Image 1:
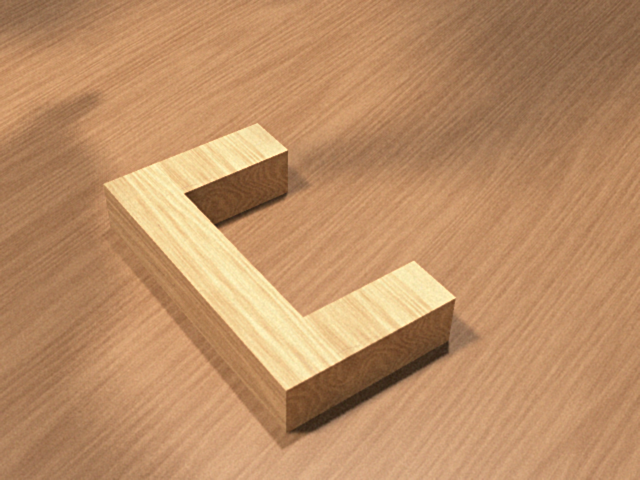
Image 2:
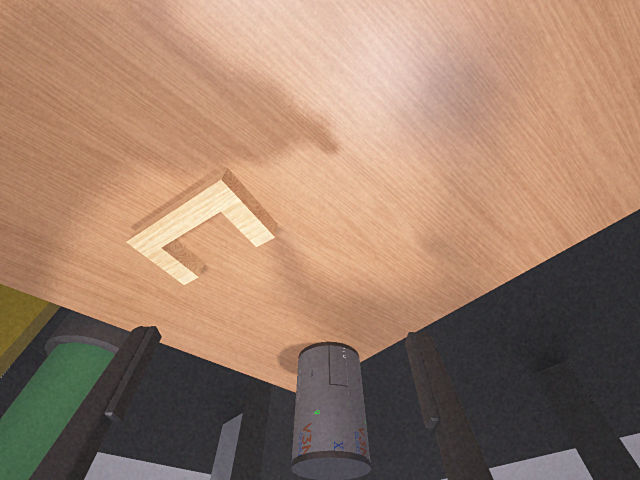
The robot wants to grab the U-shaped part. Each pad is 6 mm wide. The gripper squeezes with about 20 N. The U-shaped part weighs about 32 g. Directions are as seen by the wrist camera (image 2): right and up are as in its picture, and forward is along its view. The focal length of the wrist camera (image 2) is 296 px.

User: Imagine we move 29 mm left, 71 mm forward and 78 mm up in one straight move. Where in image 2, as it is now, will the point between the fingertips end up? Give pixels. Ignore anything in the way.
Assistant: (249, 162)

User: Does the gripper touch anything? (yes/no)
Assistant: no
